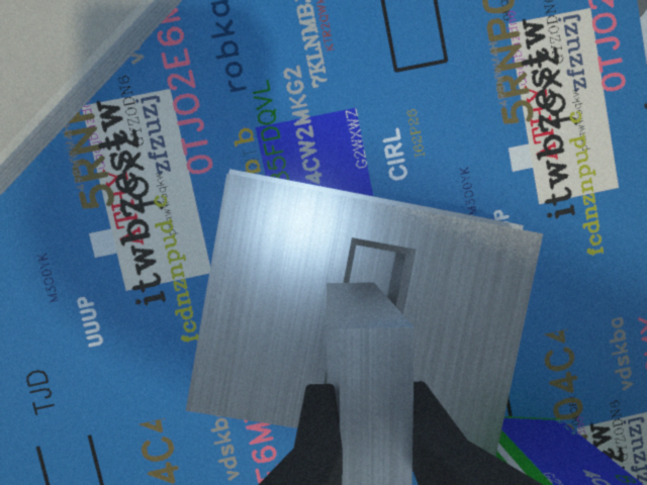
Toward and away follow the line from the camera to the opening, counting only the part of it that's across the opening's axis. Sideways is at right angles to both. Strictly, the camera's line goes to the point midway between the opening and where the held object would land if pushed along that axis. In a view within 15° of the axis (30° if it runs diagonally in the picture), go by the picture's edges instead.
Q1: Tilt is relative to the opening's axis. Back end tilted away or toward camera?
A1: away

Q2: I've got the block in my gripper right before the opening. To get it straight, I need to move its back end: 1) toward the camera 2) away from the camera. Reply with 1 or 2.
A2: 1

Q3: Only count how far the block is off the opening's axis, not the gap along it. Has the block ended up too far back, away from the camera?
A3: Yes

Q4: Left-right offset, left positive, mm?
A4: 9 mm

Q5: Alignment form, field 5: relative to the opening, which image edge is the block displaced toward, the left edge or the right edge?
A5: Left edge

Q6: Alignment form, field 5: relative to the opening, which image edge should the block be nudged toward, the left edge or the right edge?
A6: Right edge

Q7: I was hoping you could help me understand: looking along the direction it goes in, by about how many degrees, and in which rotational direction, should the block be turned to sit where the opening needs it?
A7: 11° clockwise
